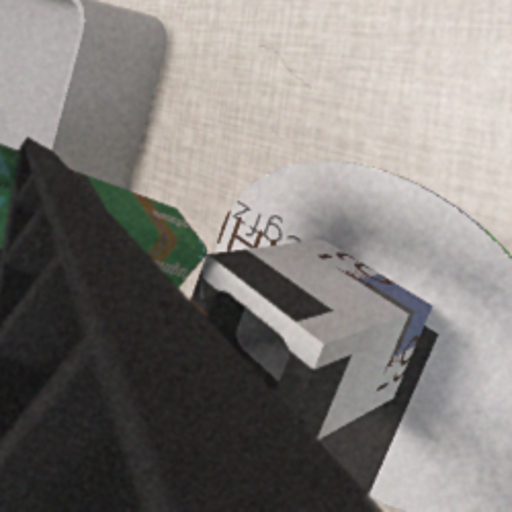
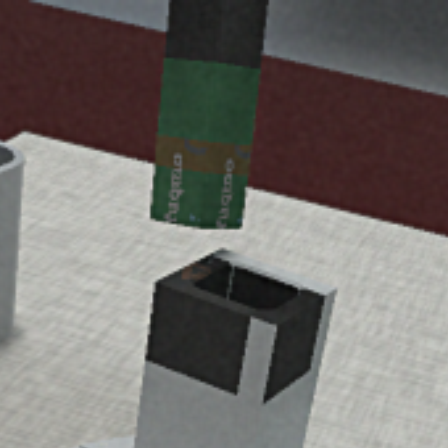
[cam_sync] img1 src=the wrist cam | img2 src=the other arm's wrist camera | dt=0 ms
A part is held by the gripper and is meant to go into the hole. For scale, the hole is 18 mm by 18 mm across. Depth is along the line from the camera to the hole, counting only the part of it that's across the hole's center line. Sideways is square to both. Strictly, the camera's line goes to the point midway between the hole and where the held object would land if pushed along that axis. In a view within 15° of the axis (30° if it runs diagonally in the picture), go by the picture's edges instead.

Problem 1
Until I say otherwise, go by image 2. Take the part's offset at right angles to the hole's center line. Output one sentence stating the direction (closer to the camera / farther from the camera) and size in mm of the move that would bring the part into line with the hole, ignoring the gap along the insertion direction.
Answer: Move it 19 mm closer to the camera.

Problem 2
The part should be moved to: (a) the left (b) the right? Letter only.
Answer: b

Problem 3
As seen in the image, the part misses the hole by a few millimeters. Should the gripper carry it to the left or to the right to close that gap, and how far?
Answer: To the right, 13 mm

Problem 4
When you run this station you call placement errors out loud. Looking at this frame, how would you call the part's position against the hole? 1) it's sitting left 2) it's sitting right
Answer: 1

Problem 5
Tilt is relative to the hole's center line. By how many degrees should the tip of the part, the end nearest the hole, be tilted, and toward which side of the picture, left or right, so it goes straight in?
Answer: 2.7° to the left

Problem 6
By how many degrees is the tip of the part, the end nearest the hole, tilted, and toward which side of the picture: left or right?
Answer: 2.7° to the right

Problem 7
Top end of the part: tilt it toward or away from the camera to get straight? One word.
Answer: toward

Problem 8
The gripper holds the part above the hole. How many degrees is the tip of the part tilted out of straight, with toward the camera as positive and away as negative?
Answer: +14.6°
